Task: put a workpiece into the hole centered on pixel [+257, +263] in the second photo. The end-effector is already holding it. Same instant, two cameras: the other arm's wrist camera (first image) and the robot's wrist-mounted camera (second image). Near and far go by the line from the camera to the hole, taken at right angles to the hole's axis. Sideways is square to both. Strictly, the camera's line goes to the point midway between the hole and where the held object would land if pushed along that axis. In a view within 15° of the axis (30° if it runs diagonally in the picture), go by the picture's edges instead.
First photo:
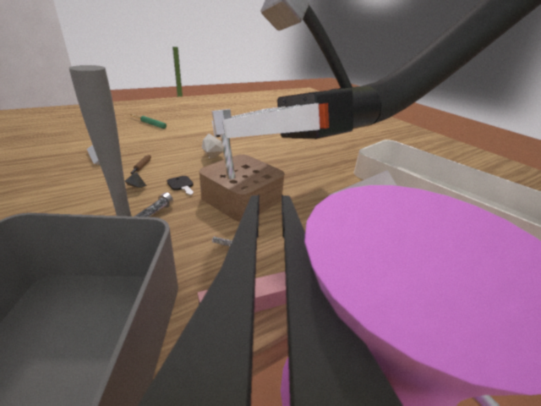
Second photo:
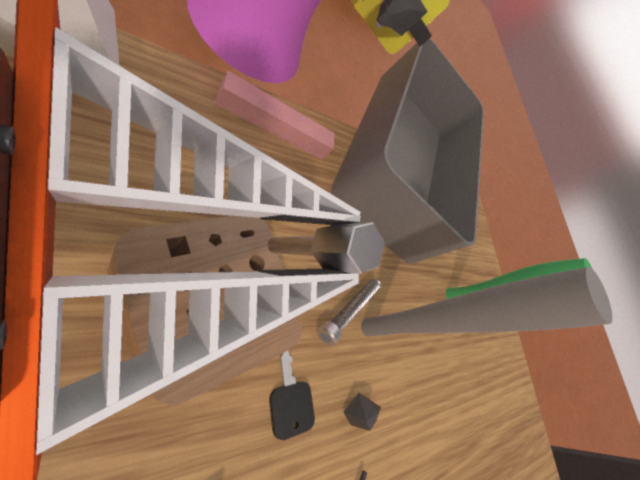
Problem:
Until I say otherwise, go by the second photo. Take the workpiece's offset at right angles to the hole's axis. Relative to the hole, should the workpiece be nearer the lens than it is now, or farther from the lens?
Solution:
Nearer
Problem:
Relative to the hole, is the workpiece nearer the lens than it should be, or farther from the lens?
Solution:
Farther
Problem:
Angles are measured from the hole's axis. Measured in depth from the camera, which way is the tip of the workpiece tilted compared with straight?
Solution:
Away from the camera
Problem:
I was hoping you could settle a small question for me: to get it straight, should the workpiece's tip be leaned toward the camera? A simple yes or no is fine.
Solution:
Yes
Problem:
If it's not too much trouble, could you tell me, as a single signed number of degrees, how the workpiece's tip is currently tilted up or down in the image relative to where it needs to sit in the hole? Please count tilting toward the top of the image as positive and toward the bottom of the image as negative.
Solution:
+16°
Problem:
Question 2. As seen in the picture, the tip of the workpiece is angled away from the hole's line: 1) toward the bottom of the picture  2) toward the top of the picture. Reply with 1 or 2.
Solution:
2
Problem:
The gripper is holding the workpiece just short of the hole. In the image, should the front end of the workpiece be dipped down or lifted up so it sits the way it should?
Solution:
down
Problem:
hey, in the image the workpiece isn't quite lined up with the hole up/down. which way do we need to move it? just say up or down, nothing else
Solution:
down
